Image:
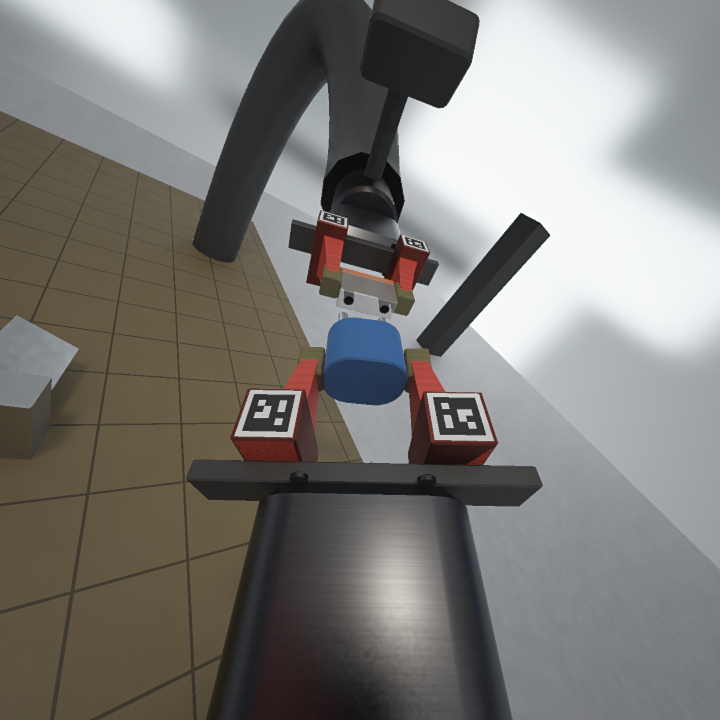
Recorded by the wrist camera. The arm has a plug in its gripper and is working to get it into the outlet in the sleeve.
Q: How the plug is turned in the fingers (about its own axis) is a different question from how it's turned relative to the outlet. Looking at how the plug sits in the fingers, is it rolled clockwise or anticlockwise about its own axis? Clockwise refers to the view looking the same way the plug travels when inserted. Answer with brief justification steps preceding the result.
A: Across its leading end, its midline runs from [339, 314] to [386, 320]
Square in the fingers, that would run from [338, 317] to [386, 317]
So it's rolled about 9° clockwise
Answer: clockwise
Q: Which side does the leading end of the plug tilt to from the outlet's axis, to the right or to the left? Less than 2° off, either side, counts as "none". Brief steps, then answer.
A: Leading end at [362, 317]
30 mm back along its center line: [364, 359]
If it were straight, that would be at [364, 359]
The difference has a component of 0.0 px to the right
At about 2.45 px/mm, that's 0.0 / 2.45 = 0.0 mm
Its tail end leans asin(0.0 / 30) = 0° that way
Answer: none
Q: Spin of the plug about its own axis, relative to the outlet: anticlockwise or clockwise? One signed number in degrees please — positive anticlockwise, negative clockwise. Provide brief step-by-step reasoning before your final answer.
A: Across its leading end, its midline runs from [339, 314] to [386, 320]
Matched to the outlet, that would run from [339, 312] to [385, 322]
So it's rolled about 7° anticlockwise
Answer: 7
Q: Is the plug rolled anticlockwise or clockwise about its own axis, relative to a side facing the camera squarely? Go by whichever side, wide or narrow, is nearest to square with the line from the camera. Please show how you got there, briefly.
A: Across its leading end, its midline runs from [339, 314] to [386, 320]
Square to the camera, that would run from [338, 318] to [386, 316]
So it's rolled about 11° clockwise
Answer: clockwise
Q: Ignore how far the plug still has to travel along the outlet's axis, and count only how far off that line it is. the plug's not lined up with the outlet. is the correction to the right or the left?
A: to the right
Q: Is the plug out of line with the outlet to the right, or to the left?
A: left
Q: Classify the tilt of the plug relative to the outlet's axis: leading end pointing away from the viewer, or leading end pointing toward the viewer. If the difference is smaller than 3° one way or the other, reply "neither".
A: neither
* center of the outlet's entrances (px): [366, 305]
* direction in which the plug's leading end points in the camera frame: [-0.01, -0.68, 0.73]
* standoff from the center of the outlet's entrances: 10.5 mm
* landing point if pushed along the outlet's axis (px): [362, 305]
